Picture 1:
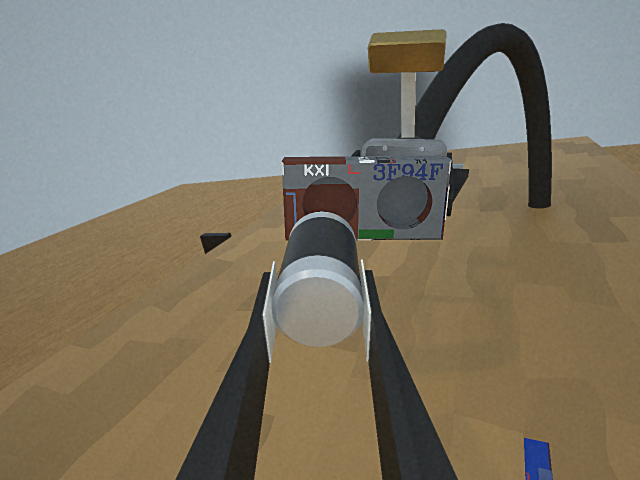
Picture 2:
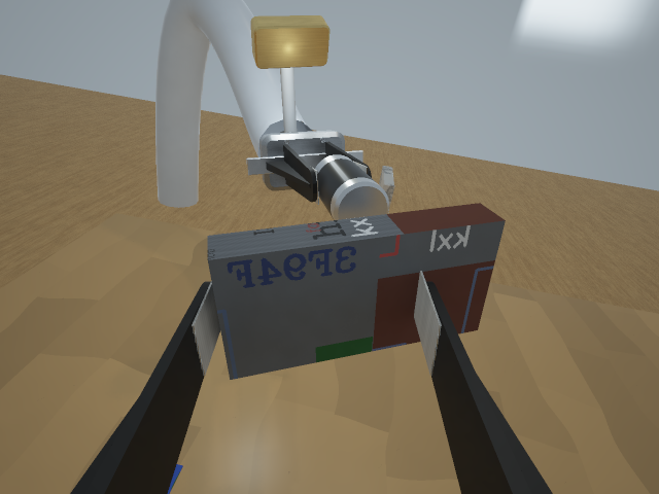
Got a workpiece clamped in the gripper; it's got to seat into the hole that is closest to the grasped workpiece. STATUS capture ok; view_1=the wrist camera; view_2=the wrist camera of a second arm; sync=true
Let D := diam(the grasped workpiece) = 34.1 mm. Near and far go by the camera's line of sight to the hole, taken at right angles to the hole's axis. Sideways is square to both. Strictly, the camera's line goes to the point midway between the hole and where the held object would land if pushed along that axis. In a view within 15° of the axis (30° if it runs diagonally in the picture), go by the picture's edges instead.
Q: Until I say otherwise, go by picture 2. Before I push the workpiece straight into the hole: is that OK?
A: Not yet. Tilt the workpiece's rear end 2.7° toward the camera, pivoting on its leading end. Move the workpiece 2 mm left and 4 mm toward the camera. Then slide it straight in.
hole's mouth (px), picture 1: (329, 204)
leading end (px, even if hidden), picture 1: (322, 241)
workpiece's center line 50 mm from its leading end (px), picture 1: (318, 292)
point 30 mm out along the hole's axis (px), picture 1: (329, 217)
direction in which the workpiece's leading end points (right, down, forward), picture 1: [0.04, -0.40, 0.92]
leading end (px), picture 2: (362, 210)
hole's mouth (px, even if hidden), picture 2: (402, 267)
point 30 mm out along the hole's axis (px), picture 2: (377, 236)
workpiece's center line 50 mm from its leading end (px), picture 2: (340, 183)
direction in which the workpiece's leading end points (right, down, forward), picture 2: [0.24, 0.45, -0.86]
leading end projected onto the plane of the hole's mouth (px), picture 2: (410, 270)
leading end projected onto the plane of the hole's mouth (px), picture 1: (323, 207)

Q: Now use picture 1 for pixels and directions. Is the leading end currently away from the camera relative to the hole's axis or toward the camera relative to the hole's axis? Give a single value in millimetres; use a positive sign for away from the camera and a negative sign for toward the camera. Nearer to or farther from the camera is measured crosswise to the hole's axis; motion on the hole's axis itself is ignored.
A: 2

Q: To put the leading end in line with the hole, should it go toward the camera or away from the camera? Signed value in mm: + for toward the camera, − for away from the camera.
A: 2
